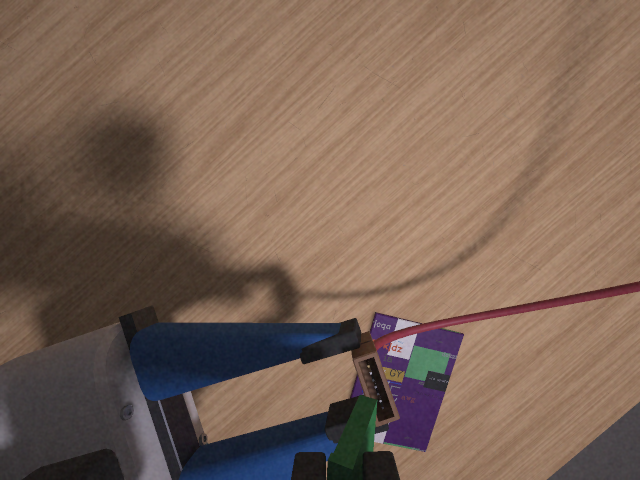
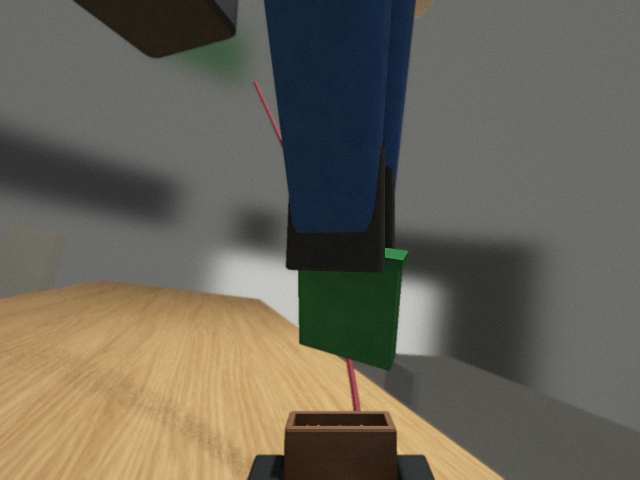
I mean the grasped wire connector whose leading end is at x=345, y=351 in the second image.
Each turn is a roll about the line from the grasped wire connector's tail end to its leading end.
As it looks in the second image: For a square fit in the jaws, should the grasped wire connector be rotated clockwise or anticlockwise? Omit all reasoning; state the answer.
anticlockwise
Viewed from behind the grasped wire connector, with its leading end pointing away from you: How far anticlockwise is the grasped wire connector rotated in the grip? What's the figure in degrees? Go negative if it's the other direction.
-3.8
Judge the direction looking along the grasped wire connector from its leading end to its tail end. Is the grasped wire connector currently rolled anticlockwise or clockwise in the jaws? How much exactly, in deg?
3.8 degrees anticlockwise
